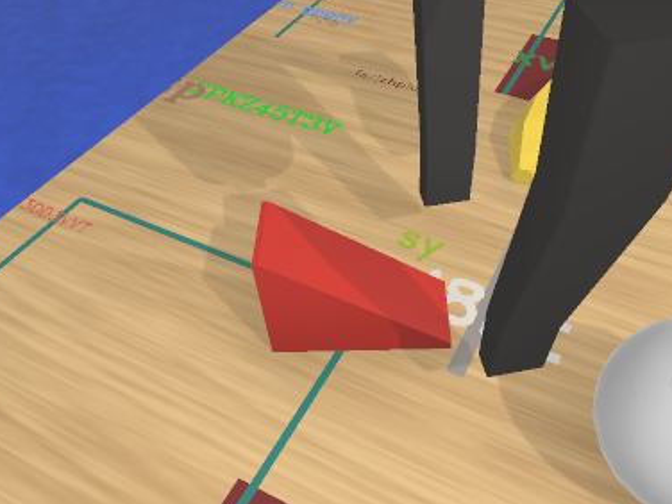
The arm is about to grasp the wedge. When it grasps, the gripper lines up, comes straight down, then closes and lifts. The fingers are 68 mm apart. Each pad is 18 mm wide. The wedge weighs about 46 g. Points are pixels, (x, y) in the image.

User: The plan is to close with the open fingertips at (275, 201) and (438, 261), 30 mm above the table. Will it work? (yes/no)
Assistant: no
